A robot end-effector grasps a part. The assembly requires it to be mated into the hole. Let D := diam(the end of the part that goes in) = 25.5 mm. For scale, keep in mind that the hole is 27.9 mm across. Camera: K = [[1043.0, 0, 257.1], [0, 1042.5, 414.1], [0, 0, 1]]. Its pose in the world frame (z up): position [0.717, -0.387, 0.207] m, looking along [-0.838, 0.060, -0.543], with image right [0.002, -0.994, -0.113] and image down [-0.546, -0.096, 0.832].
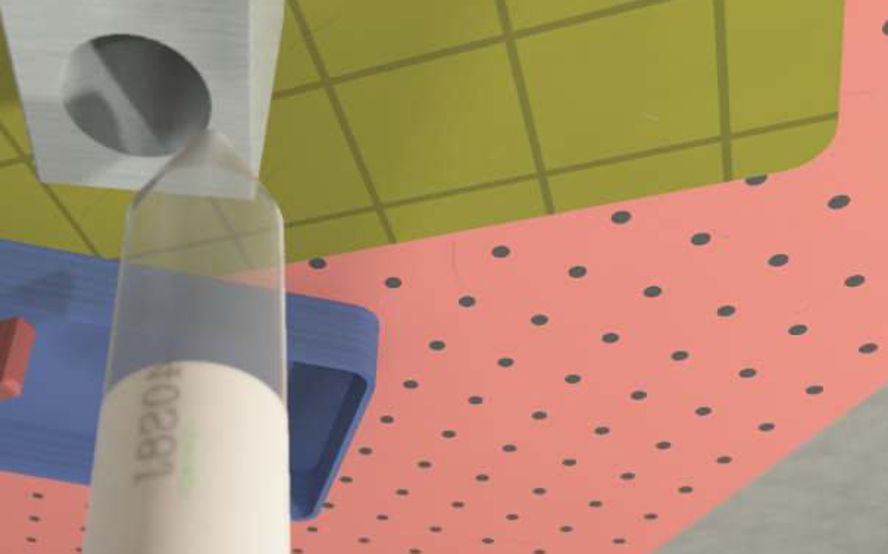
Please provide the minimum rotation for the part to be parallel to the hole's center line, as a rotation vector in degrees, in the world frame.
[-6, -6, 0]

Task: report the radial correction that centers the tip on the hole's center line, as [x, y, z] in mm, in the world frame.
[0.0, 15.0, 0.0]

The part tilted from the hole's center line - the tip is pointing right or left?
left

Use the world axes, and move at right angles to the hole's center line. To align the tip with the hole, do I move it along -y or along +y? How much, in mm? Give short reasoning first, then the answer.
Move right ≈ -14.6 mm, along [-0.24, -0.97, 0.00]
Move to the far side ≈ 3.6 mm, along [-0.97, 0.24, 0.00]
y: -14.6 × -0.97 + 3.6 × 0.24 = 15.0 mm
Answer: +y, 15.0 mm

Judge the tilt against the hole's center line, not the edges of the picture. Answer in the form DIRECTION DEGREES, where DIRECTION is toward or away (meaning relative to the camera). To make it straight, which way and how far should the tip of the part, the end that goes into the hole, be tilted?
toward 8

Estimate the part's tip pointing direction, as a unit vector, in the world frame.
[-0.11, 0.11, -0.99]
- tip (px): x=209, y=144
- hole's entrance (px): x=135, y=99
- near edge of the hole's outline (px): x=147, y=37
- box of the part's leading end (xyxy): [191, 129, 227, 159]
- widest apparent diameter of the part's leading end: 36 px
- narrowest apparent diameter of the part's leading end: 30 px
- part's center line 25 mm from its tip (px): x=204, y=239
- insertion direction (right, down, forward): [0.11, -0.83, 0.54]
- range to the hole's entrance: 19.9 cm
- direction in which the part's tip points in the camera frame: [0.00, -0.77, 0.64]
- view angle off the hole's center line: 42°
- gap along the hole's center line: 10.1 mm
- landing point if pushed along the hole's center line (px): x=217, y=105
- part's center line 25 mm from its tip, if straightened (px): x=188, y=251
